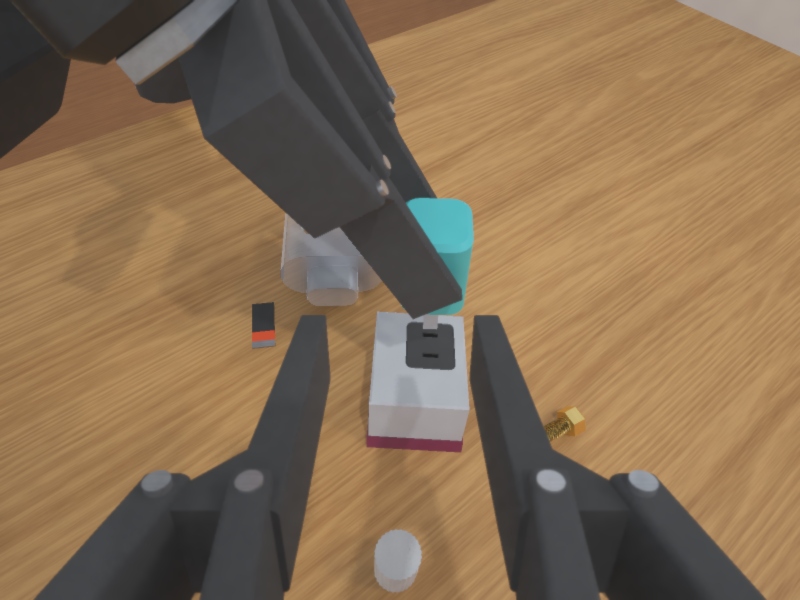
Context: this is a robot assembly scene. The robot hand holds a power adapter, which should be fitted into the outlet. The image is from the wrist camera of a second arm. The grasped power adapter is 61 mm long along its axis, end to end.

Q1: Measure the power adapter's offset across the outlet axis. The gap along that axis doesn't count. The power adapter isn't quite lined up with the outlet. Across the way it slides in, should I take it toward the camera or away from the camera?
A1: away
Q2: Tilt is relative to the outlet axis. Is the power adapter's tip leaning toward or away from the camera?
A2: It's leaning away from the camera.
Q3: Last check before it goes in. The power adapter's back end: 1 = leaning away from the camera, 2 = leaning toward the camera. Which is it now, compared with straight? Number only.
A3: 2
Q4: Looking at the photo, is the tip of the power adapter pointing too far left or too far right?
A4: It's pointing too far right.
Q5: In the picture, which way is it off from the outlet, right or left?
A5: left
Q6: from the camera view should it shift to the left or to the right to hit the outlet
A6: to the right
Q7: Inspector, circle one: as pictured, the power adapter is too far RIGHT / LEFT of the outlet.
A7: Left
